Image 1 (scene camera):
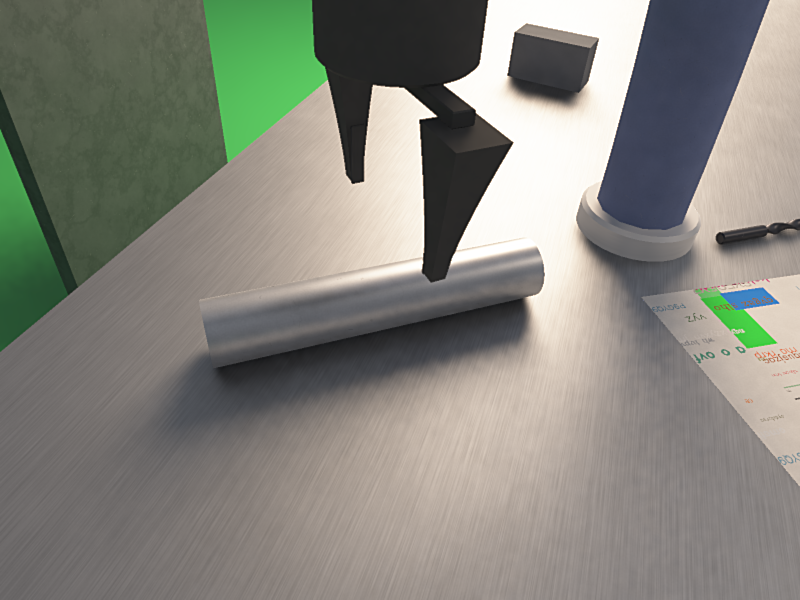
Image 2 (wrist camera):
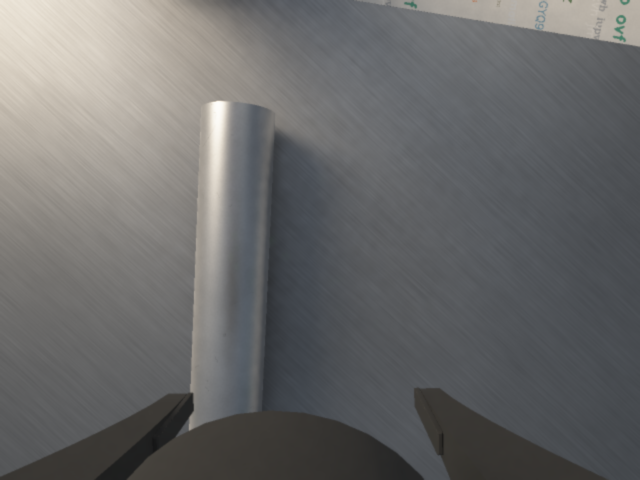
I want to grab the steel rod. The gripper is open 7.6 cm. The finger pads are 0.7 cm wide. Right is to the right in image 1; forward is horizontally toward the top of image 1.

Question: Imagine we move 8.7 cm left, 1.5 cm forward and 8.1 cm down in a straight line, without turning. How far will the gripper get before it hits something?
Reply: All the way
